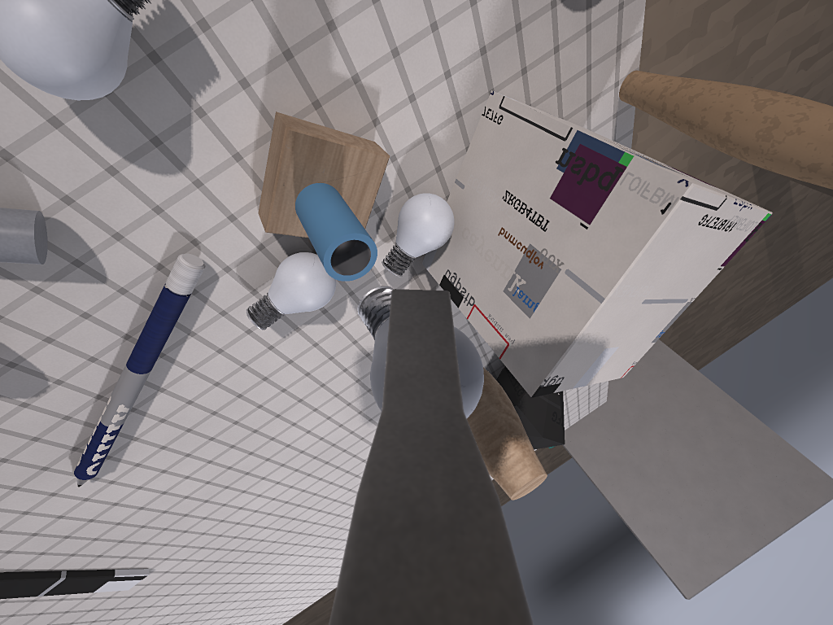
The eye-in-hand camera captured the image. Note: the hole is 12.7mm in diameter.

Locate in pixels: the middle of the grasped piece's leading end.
[377, 302]

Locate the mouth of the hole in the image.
[351, 258]

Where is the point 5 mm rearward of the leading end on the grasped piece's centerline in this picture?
[385, 314]

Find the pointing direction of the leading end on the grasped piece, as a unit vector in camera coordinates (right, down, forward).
[-0.47, -0.62, 0.62]

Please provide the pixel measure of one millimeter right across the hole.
3.3

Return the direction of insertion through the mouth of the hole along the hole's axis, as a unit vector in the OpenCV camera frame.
[-0.44, -0.63, 0.64]

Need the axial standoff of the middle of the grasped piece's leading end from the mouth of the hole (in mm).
21.9

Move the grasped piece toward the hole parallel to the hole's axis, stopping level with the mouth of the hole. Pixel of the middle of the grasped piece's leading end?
[350, 258]

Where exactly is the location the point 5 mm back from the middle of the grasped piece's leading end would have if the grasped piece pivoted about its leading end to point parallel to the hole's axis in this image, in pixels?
[384, 314]

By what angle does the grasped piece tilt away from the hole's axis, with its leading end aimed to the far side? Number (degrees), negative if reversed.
-0.9

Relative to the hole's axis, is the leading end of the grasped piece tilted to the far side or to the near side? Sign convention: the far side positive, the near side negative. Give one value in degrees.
-0.9

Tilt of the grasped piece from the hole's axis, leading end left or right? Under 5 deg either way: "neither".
neither
